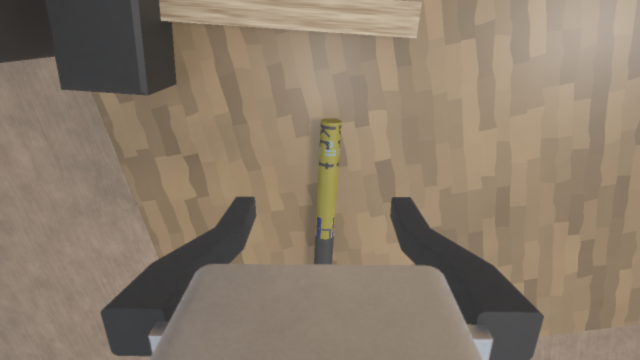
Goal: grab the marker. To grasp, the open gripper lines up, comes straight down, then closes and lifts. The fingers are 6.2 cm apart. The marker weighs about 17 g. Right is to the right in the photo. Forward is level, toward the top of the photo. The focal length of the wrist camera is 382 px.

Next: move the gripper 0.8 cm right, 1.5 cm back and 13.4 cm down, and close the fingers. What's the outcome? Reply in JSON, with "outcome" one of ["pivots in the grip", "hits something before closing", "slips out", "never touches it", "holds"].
{"outcome": "holds"}

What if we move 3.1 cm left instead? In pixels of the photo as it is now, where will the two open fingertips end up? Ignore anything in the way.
(188, 206) and (322, 207)

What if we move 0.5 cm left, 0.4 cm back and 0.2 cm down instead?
(247, 211) and (379, 212)

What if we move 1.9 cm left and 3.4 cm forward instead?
(207, 134) and (352, 134)

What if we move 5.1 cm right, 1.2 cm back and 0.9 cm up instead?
(366, 240) and (506, 241)

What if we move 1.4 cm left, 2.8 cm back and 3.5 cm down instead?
(246, 224) and (354, 224)

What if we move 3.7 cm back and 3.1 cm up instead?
(248, 318) and (395, 319)

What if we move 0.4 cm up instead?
(254, 211) and (392, 211)

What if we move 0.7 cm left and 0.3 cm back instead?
(240, 212) and (374, 213)
